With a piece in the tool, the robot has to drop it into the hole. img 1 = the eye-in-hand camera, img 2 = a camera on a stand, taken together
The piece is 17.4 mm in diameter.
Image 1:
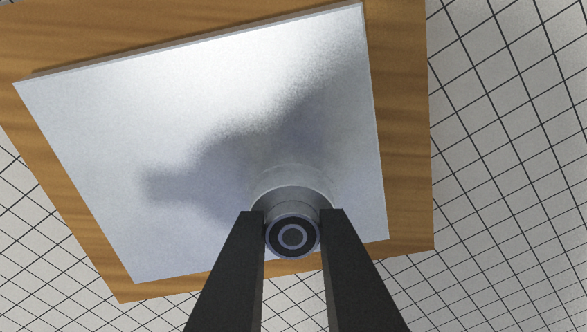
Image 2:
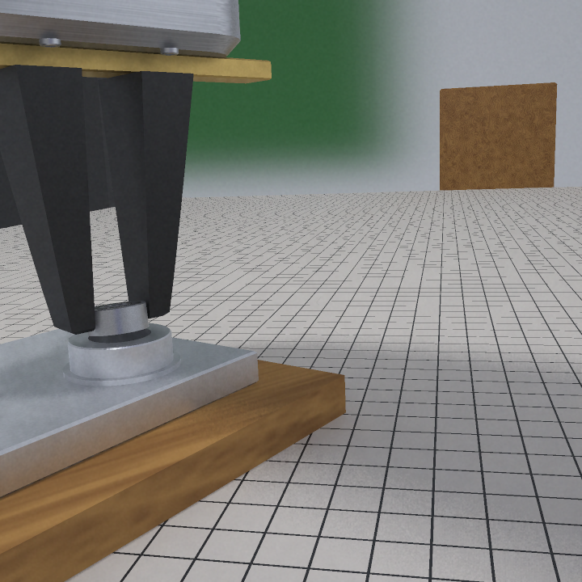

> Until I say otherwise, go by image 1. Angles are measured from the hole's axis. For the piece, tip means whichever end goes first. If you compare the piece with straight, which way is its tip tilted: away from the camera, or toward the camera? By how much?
Away from the camera, 7 degrees
